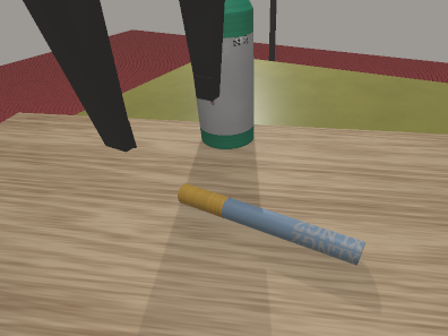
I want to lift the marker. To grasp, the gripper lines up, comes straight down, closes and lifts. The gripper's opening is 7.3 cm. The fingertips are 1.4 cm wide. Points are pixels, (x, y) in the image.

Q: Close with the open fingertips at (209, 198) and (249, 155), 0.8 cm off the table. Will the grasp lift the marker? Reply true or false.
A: false
